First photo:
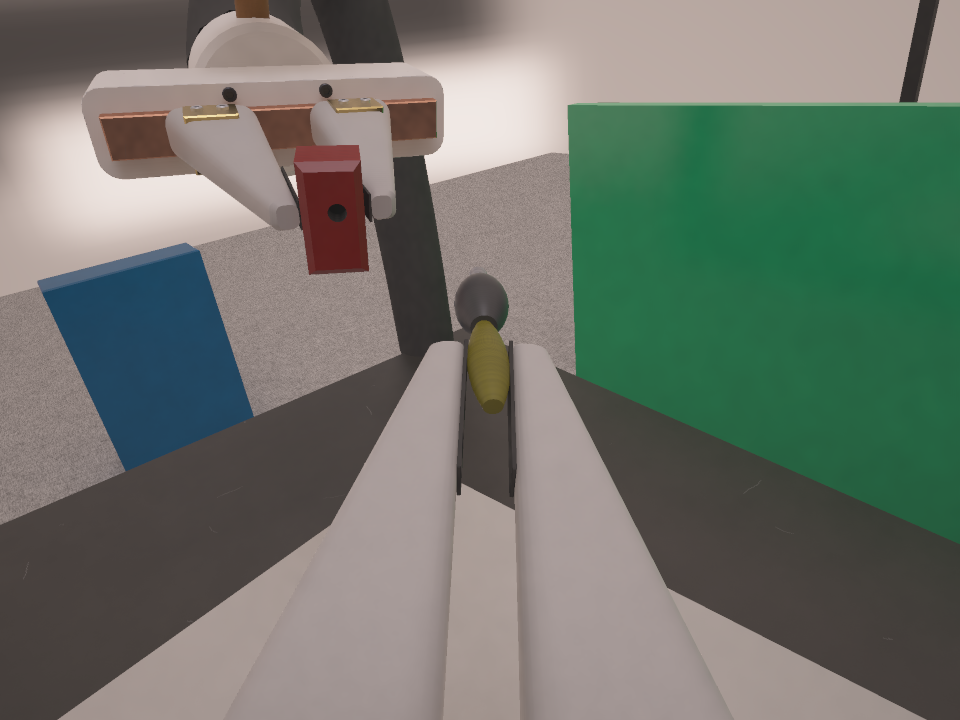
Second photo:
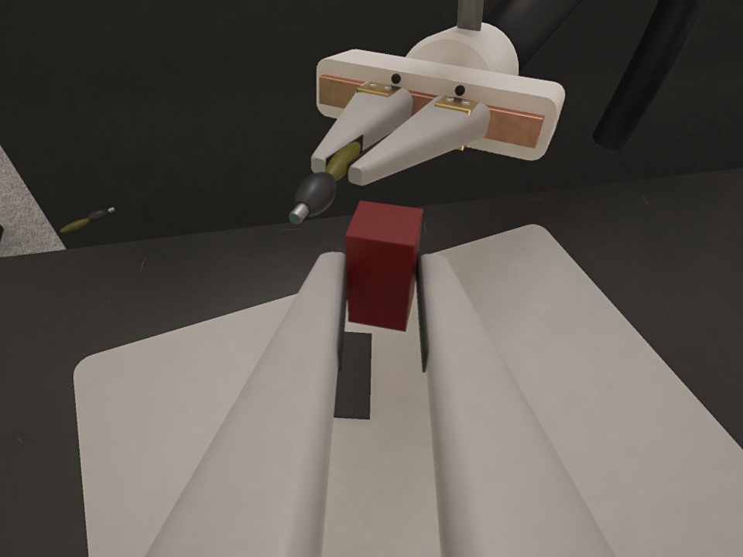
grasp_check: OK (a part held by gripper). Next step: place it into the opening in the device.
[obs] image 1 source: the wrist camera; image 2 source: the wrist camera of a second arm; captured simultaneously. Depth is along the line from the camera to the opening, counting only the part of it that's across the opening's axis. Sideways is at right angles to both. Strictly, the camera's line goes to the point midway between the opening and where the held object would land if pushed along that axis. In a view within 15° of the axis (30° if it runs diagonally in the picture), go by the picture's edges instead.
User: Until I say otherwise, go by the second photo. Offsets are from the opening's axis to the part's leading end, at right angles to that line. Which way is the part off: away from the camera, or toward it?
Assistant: away
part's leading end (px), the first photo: [477, 274]
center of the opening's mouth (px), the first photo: [337, 213]
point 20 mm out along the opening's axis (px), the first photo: [337, 245]
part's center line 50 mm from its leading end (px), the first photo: [492, 402]
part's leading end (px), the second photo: [294, 218]
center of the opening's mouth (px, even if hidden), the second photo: [386, 238]
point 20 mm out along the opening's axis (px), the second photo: [399, 196]
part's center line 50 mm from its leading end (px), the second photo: [355, 147]
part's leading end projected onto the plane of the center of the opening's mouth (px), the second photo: [275, 251]
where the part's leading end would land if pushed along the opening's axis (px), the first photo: [465, 247]
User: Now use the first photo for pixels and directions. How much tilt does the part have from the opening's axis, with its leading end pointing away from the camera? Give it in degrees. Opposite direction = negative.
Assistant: 1
